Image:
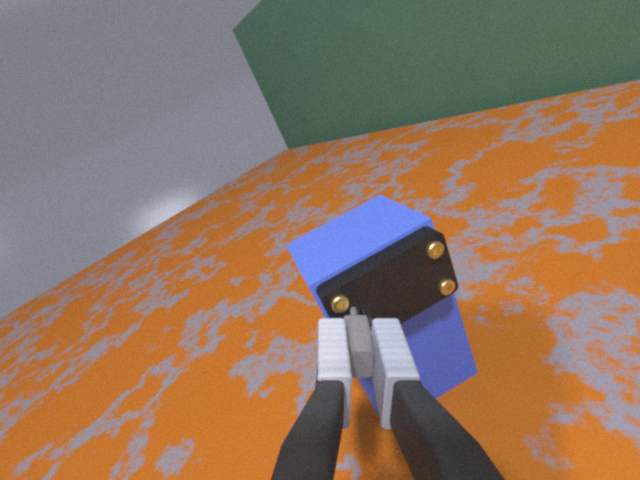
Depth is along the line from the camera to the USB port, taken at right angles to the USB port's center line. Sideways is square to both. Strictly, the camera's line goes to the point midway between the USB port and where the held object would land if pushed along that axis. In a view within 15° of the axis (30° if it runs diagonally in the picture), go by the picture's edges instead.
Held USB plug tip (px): (353, 316)
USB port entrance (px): (365, 315)
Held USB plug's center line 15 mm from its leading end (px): (357, 343)
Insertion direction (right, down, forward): [-0.28, -0.33, 0.90]
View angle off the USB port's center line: 40.5°
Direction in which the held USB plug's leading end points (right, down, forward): [0.00, -0.37, 0.93]
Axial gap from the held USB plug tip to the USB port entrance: 1.6 mm
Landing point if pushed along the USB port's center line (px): (351, 313)

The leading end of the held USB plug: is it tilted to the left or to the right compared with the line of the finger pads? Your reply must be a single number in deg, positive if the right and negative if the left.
0.0

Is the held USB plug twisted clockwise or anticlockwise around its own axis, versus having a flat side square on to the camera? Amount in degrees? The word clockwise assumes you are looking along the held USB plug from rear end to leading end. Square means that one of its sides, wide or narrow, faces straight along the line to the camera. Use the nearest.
Clockwise, 9.8°

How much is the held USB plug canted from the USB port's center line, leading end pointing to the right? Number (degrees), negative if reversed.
14.5

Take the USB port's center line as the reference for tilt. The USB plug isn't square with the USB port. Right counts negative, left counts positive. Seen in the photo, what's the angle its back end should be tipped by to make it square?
-14.5°

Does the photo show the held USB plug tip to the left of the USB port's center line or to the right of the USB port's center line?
Left

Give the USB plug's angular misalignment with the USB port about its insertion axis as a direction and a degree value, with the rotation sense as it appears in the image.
clockwise 24.1 deg

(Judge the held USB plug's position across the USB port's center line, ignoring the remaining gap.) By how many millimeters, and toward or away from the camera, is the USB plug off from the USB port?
4.8 mm toward the camera.
